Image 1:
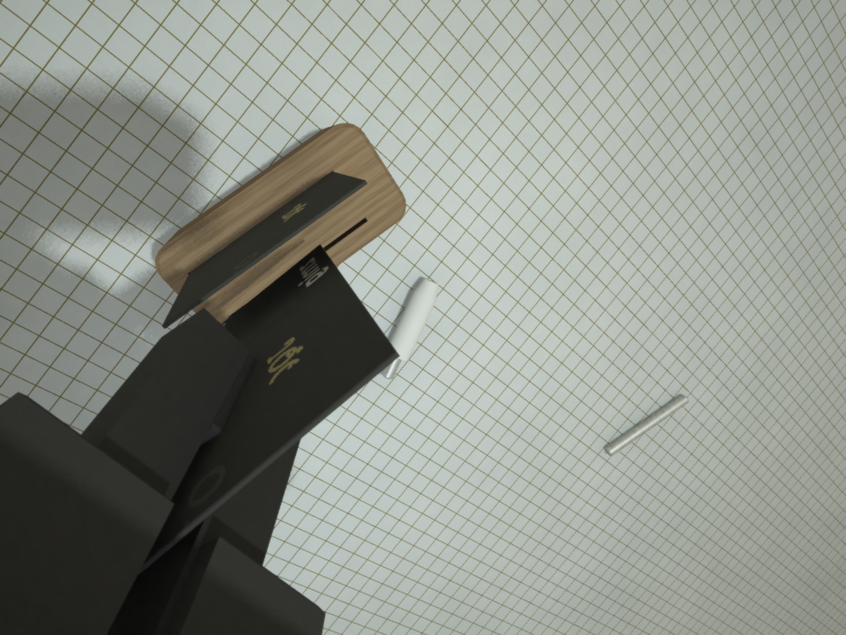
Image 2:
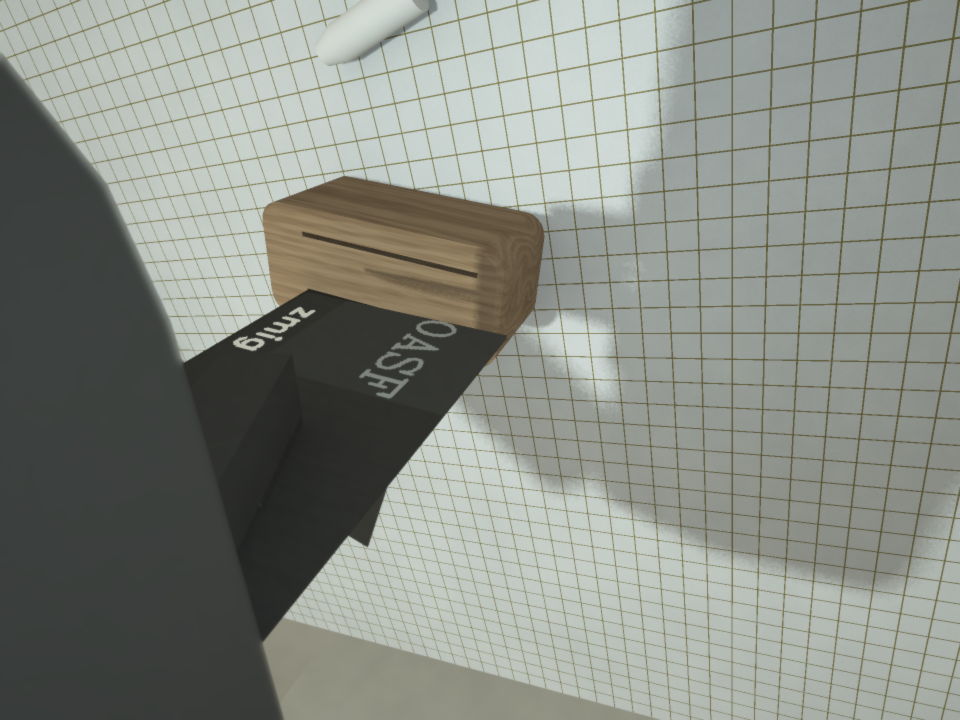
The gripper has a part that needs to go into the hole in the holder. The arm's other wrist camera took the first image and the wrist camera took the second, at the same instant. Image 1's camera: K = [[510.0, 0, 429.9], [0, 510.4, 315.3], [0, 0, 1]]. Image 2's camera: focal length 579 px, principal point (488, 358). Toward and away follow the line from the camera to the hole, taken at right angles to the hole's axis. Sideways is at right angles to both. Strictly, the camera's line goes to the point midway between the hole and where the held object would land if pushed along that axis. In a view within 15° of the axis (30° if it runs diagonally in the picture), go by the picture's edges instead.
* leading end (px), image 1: (246, 305)
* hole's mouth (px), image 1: (298, 268)
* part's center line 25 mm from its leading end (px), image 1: (244, 334)
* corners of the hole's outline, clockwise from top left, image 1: (230, 315), (363, 218), (365, 222), (233, 318)
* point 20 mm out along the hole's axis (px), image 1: (304, 282)
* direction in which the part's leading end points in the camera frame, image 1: [-0.31, -0.29, 0.90]
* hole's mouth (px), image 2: (385, 253)
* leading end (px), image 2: (401, 313)
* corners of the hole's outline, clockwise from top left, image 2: (304, 231), (474, 272), (473, 277), (305, 236)
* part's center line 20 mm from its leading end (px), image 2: (355, 351)
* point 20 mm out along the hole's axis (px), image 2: (342, 279)
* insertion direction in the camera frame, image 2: [0.38, -0.47, 0.80]
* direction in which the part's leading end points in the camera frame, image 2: [0.38, -0.47, 0.80]
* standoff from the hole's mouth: 20.5 mm
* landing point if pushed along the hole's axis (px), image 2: (439, 282)
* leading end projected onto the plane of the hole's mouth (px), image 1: (246, 287)

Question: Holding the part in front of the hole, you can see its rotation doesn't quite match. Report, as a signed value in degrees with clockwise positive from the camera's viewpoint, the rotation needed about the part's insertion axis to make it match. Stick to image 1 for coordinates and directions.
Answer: +3.1 degrees

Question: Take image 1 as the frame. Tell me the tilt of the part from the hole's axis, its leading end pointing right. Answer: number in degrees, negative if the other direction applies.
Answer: 0.0

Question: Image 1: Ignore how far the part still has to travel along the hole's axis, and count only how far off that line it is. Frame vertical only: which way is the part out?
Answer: Toward the bottom

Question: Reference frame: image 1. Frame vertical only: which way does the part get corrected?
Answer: Toward the top

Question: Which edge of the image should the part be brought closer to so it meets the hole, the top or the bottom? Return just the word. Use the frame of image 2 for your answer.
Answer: top

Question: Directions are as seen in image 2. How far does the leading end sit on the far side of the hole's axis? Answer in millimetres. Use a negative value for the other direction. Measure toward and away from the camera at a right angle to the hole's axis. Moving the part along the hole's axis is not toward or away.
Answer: -9.2
